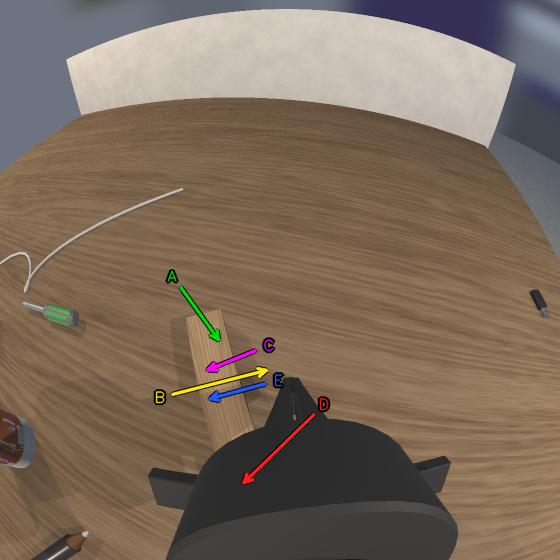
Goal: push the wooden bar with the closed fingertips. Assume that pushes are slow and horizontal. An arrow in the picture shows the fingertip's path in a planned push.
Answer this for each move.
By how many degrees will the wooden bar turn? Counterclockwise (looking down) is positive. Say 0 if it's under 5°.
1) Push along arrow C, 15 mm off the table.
24
